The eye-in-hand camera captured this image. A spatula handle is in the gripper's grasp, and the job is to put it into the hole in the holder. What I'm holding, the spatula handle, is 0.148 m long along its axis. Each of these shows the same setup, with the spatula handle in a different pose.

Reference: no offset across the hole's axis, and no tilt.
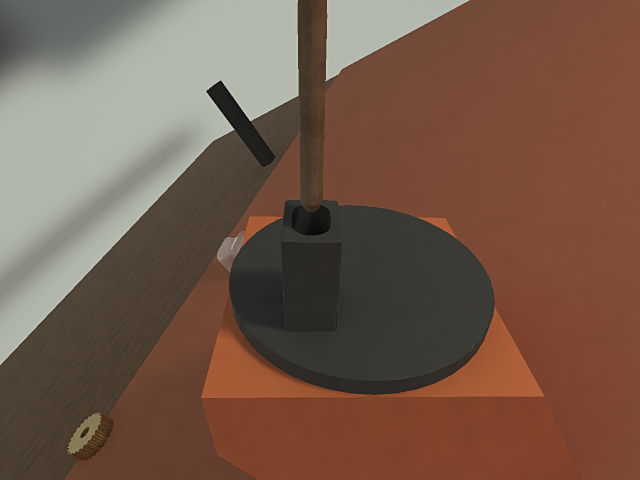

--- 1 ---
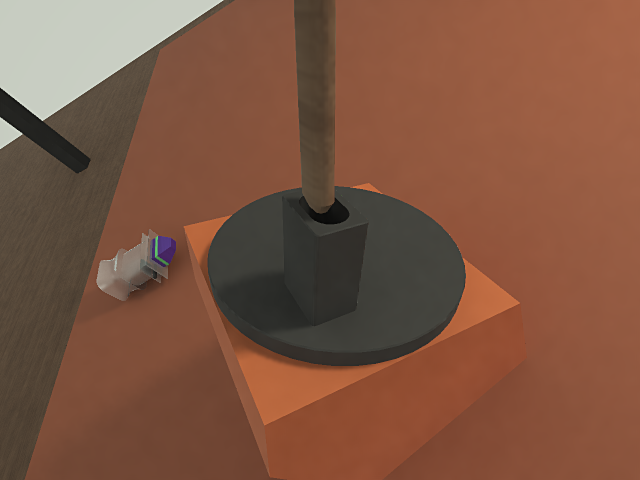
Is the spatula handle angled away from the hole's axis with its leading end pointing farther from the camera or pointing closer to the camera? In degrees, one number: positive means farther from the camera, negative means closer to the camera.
-3

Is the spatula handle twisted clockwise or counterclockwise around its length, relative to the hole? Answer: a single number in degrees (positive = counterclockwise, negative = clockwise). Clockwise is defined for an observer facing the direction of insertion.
-1
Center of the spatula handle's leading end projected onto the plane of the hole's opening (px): [318, 208]

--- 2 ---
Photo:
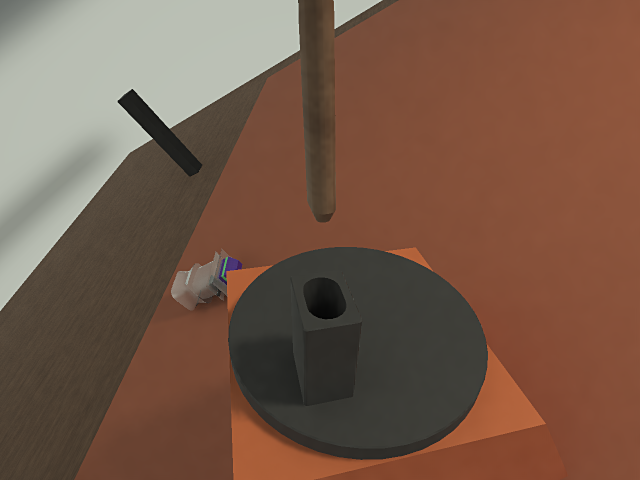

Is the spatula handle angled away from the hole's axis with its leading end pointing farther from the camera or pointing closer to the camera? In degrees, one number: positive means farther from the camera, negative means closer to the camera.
-7

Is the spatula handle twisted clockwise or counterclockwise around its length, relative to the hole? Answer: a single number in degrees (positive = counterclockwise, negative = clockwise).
0
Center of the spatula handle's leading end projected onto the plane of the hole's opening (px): [319, 284]

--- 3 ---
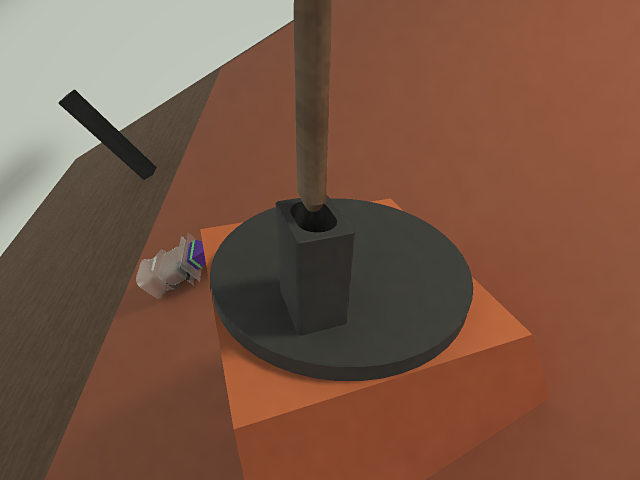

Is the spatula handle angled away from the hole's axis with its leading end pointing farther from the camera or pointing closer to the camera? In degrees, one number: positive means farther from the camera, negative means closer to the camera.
0

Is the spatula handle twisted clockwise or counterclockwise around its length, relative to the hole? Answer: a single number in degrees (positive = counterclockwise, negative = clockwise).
0
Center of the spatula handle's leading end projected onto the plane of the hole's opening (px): [311, 211]

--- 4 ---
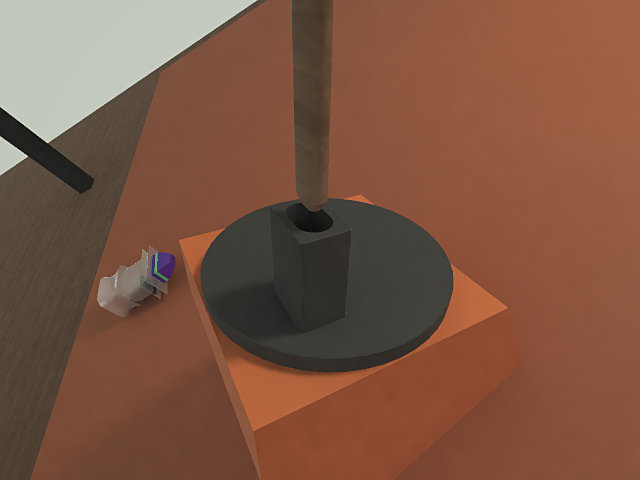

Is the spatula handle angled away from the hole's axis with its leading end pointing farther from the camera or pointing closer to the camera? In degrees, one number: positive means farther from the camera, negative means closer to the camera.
0

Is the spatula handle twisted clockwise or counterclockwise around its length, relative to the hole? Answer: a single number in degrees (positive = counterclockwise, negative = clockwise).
-1
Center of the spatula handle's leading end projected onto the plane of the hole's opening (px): [311, 219]

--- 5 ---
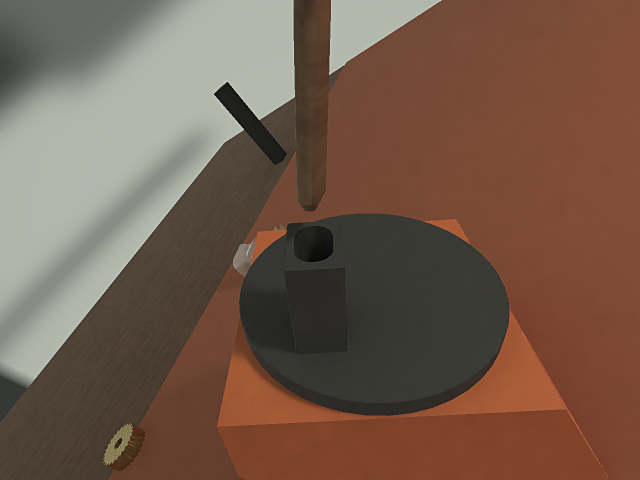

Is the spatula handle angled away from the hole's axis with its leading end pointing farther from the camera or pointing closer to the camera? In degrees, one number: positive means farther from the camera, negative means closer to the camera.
-1

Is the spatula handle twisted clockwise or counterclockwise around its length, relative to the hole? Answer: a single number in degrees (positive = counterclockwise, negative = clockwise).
-17
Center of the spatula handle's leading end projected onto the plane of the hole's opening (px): [314, 232]

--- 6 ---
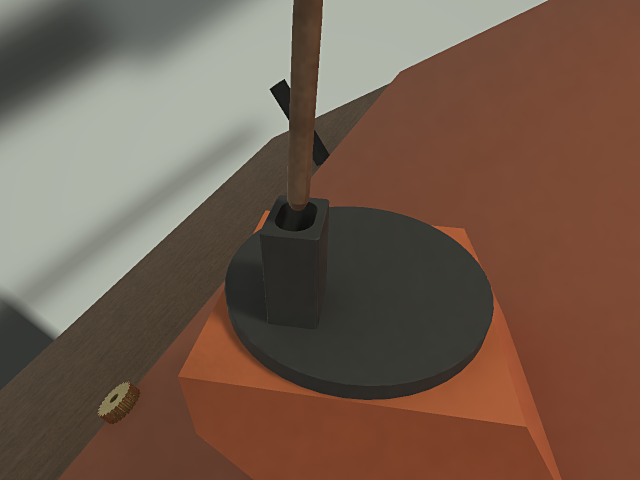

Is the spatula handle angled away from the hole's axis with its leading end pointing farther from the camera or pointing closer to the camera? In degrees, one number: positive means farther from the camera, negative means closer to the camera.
1

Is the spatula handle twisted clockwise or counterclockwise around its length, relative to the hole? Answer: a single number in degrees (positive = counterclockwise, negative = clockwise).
9
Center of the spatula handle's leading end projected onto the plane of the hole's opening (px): [298, 216]

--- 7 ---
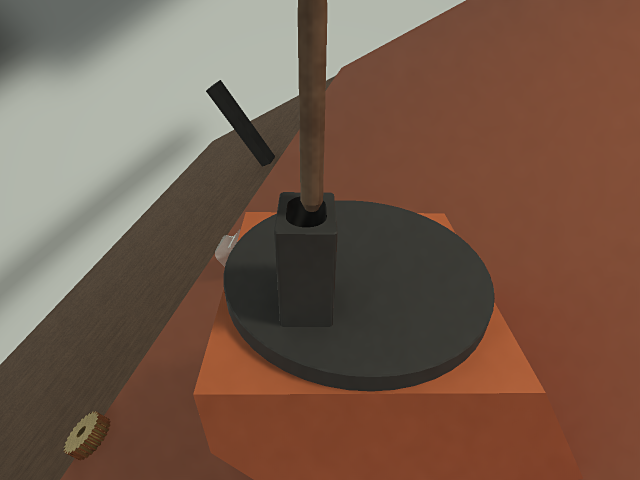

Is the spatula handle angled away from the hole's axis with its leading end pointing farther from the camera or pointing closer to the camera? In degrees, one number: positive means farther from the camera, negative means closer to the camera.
0

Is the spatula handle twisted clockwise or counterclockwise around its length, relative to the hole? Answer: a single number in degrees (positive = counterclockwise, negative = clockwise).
0
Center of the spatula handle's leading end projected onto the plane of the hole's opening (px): [311, 208]
